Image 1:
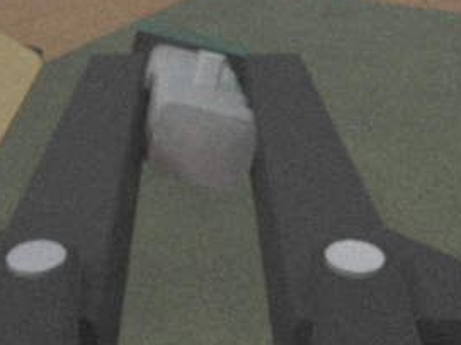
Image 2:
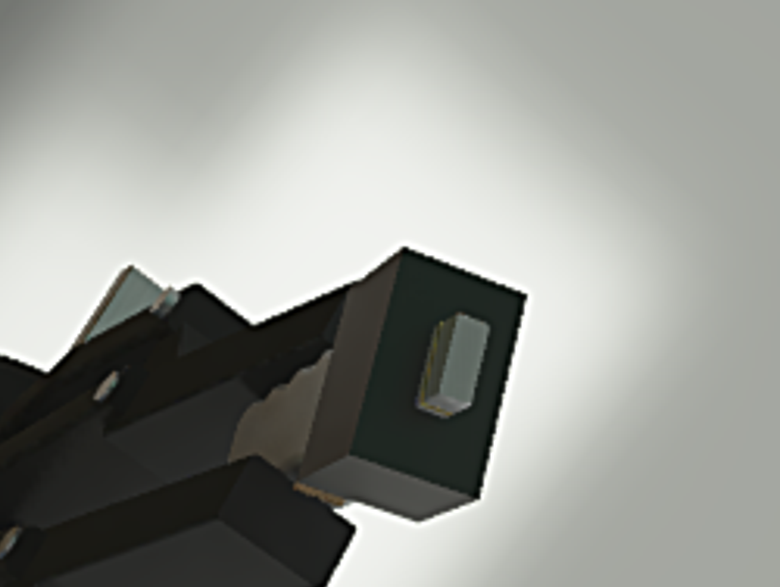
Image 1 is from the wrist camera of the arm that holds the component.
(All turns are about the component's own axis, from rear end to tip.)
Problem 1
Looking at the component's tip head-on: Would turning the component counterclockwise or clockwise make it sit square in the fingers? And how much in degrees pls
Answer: 15 degrees clockwise

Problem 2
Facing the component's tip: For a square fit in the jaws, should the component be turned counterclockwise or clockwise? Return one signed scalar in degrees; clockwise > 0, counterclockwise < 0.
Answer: 15

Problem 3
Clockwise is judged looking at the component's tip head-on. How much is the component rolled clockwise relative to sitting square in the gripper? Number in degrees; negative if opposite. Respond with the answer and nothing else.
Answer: -15

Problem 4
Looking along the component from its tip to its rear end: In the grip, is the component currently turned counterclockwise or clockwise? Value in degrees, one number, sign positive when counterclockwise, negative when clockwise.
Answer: 15
